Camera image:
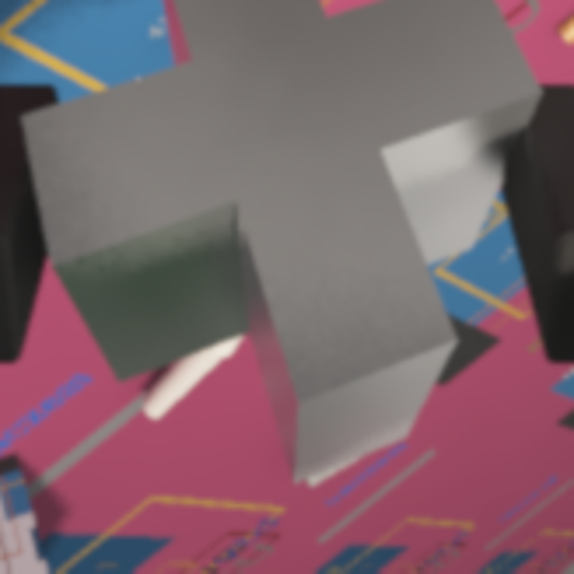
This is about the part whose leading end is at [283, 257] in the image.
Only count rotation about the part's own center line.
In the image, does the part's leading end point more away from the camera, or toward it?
Away

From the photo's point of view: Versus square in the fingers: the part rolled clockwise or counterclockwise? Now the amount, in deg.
Counterclockwise, 19 degrees

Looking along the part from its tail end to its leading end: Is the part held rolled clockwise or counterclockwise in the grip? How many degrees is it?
Counterclockwise, 19 degrees

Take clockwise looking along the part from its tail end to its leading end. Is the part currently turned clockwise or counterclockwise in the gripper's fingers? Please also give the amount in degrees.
Counterclockwise, 19 degrees

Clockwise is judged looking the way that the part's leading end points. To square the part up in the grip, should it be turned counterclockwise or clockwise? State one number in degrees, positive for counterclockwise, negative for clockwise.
-19
